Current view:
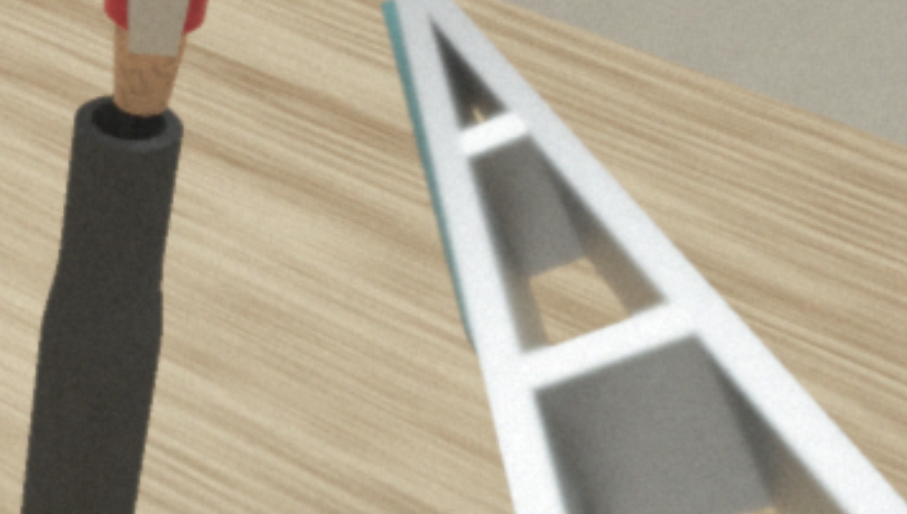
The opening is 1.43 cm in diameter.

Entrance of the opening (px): (129, 120)
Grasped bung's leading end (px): (140, 99)
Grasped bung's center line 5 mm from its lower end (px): (144, 76)
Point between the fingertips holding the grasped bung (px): (154, 27)
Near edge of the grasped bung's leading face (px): (138, 114)
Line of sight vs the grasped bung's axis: 56°
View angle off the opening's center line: 60°
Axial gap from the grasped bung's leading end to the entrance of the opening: 1.6 mm
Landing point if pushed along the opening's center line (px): (139, 106)
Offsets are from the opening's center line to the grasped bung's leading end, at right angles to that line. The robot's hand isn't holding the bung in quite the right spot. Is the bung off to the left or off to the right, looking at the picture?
It's off to the right.
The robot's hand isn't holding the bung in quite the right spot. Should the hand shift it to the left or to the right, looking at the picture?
It should shift it to the left.
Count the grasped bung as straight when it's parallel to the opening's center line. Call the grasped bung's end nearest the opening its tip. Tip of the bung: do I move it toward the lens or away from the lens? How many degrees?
Toward the lens, 5°
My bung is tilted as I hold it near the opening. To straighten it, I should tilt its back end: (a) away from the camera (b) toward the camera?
a
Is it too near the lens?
No
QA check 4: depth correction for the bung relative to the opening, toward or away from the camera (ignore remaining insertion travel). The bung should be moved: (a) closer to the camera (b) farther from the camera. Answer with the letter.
a
